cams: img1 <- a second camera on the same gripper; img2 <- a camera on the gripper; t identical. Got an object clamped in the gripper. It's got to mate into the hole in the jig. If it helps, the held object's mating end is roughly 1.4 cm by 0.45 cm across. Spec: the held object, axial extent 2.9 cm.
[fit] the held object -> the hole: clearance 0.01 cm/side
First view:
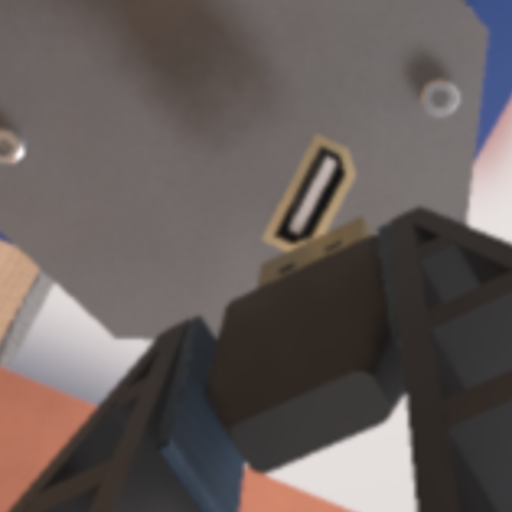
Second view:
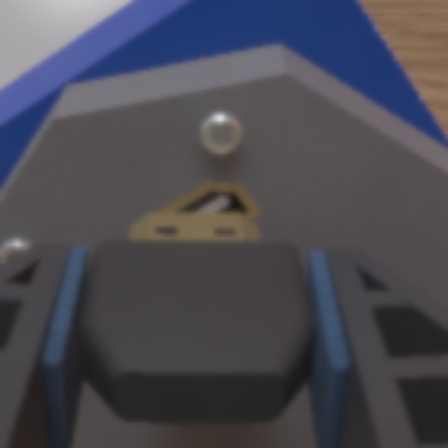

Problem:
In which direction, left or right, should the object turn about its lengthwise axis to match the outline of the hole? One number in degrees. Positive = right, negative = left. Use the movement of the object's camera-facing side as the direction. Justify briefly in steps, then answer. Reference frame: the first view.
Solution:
Across its tip, its midline runs from (270, 277) to (371, 229)
Matched to the hole, that would run from (295, 299) to (345, 206)
So it's rolled about 36° right
Final answer: -36

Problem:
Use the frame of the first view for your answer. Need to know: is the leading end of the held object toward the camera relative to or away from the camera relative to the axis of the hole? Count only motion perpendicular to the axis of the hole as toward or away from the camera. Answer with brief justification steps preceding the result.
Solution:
The first view: tip at (320, 253), hole at (312, 198)
The second view: tip at (194, 229), hole at (187, 225)
Let g be the gap along the axis, d the offset away from the first view's camera, and s the offset to the right in the first view
s ≈ 1.0 mm
In the first view it looks 6.5 mm out along the axis: 0.44 g + 0.9 d - 0.01 s = 6.5
In the second view it looks 0.4 mm out along the axis: 0.49 g - 0.77 d - 0.41 s = 0.4
Solving: g = 7.4 mm, d = 3.6 mm
Final answer: away

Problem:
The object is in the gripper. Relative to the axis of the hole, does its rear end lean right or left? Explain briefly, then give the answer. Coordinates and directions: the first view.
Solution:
Tip at (320, 253)
20 mm back along its center line: (314, 360)
If it were straight, that would be at (319, 360)
The difference has a component of 5.9 px left
At about 10.23 px/mm, that's 5.9 / 10.23 = 0.6 mm
Its rear end leans asin(0.6 / 20) = 2° that way, so its tip points right
Final answer: left
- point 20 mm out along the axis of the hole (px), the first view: (310, 285)
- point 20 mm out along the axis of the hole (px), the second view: (183, 322)
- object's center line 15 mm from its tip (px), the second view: (196, 307)
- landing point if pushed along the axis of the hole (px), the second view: (195, 198)
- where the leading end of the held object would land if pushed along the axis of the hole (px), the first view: (320, 224)
